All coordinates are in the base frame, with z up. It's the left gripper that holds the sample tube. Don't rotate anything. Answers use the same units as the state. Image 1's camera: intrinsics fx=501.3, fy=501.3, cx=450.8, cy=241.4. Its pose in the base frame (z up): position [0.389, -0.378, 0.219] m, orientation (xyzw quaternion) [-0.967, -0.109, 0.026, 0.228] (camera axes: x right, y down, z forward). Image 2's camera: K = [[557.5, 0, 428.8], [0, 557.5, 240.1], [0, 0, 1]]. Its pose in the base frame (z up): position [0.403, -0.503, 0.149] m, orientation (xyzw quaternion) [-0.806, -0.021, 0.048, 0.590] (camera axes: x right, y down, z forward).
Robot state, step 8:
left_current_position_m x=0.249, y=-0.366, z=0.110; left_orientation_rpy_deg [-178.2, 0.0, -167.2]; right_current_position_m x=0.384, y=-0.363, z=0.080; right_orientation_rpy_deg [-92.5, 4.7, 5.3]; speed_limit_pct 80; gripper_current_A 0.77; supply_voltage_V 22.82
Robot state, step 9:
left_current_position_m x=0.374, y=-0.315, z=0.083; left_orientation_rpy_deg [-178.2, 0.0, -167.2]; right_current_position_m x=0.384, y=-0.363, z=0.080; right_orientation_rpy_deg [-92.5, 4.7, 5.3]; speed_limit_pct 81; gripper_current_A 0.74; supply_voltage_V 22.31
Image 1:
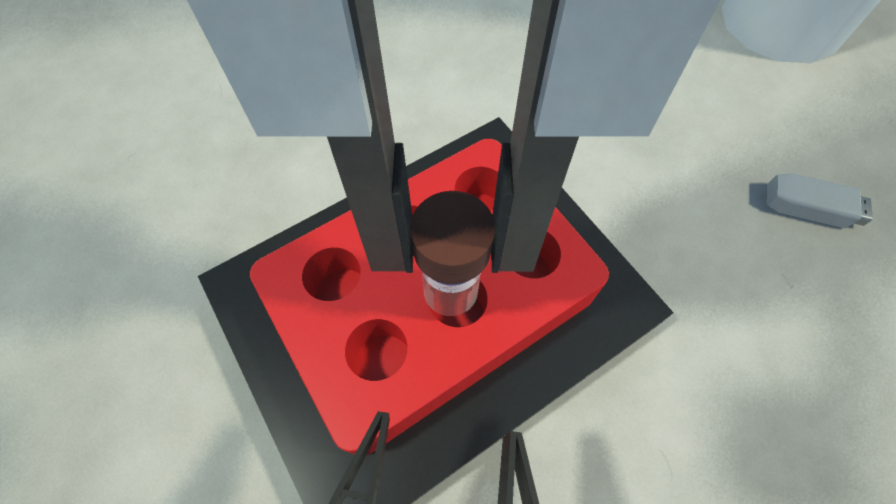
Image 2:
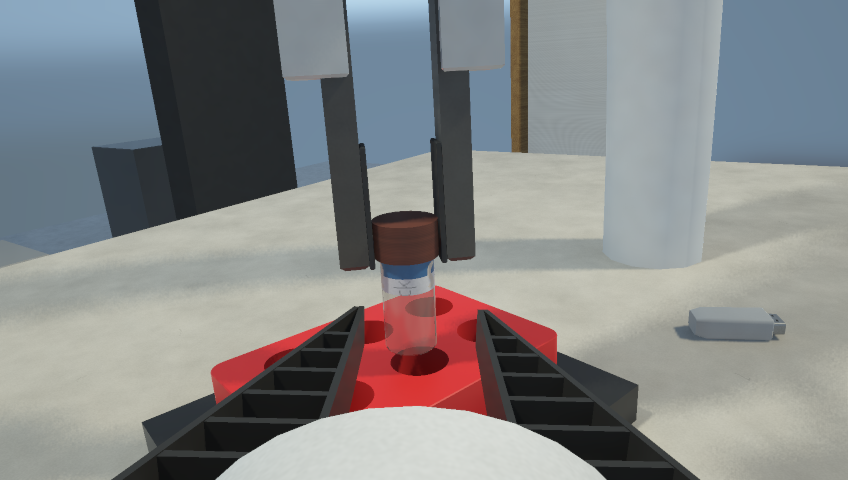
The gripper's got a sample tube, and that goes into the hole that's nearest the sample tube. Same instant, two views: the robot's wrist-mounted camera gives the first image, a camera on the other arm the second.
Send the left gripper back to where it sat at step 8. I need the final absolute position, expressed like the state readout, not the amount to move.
x=0.249, y=-0.366, z=0.110
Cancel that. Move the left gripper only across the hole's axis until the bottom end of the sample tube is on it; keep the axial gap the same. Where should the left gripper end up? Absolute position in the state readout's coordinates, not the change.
x=0.377, y=-0.315, z=0.083
